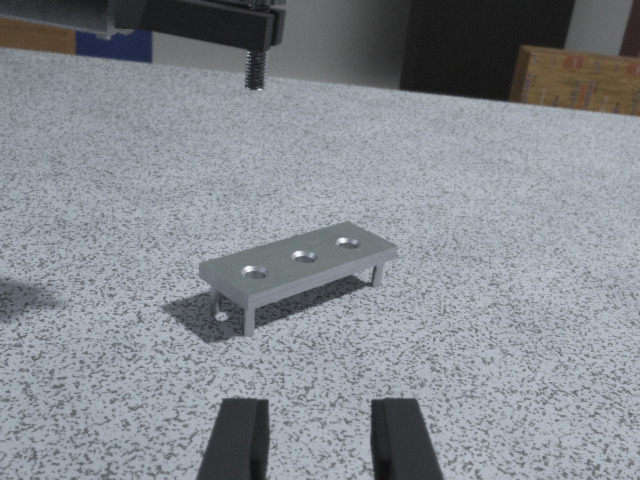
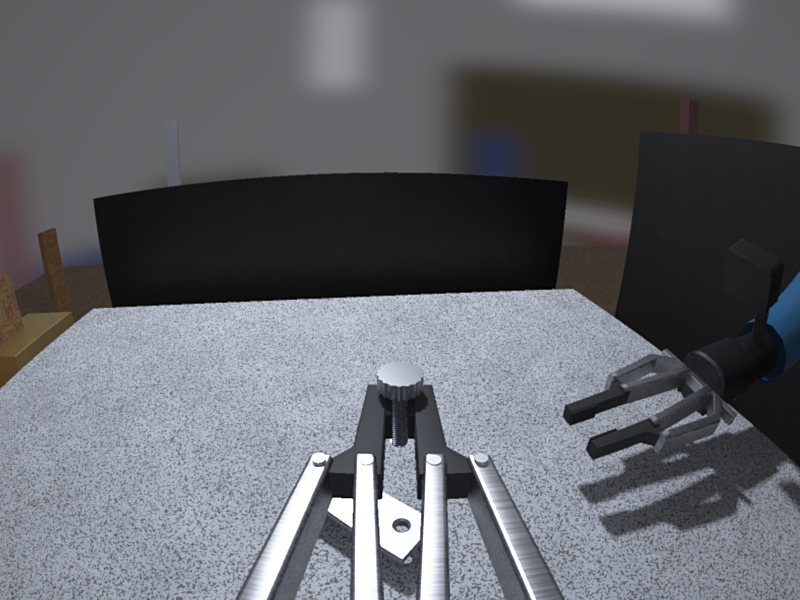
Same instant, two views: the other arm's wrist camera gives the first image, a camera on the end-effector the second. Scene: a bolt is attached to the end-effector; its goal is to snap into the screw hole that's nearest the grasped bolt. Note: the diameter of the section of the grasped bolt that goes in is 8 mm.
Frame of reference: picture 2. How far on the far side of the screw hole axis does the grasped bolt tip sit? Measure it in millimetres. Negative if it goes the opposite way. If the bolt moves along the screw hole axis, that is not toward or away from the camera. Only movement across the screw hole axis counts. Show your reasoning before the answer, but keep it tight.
Picture 2: bottom at [399, 442], screw hole at [401, 525]
Picture 1: bottom at [254, 88], screw hole at [255, 272]
Let g be the gap along the axis, d the offset away from picture 2's camera, and s the offset to the right in picture 2
s ≈ -2.0 mm
In picture 2 it looks 38.6 mm out along the axis: 0.57 g + 0.82 d + 0.01 s = 38.6
In picture 1 it looks 68.6 mm out along the axis: 0.89 g - 0.11 d - 0.44 s = 68.6
Solving: g = 75.4 mm, d = -5.3 mm
Answer: -5.3
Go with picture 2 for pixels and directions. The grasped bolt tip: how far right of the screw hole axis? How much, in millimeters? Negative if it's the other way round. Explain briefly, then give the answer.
Bottom at [399, 442], screw hole at [401, 525]
Gap along the axis ≈ 75.5 mm
Pushed straight in, it lands at [397, 532]
Its miss has a component of 3.5 px left
Scale that way ≈ 1.71 px/mm
Offset = 3.5 / 1.71 = 2.0 mm
Answer: -2.0
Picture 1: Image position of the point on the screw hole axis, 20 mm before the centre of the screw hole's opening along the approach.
[258, 228]
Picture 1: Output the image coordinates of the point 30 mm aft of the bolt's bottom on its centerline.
[259, 4]
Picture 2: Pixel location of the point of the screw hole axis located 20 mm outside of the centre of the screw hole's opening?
[402, 505]
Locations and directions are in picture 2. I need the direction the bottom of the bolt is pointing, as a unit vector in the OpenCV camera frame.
[-0.01, 0.93, 0.37]
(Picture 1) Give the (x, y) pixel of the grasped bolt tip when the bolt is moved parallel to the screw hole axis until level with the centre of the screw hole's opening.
[243, 267]
